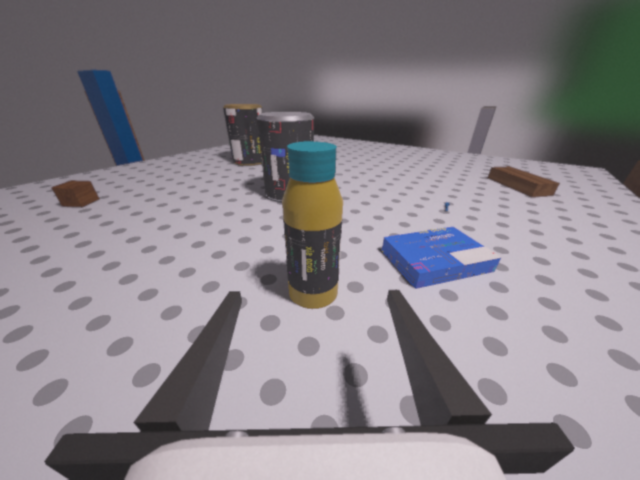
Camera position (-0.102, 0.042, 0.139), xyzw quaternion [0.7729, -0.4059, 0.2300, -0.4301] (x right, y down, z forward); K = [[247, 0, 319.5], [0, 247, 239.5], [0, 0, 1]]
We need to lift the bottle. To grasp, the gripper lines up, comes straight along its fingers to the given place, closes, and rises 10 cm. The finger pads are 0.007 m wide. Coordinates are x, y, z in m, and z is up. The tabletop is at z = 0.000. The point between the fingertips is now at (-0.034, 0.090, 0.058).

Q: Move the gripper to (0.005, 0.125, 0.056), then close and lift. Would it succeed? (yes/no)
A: no

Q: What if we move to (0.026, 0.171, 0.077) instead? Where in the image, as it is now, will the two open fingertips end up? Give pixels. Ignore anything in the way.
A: (228, 185) and (318, 185)

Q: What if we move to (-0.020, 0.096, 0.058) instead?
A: (255, 274) and (387, 272)

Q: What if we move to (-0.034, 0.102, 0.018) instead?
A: (238, 339) and (356, 337)

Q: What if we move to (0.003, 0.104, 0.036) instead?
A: (278, 277) and (382, 276)
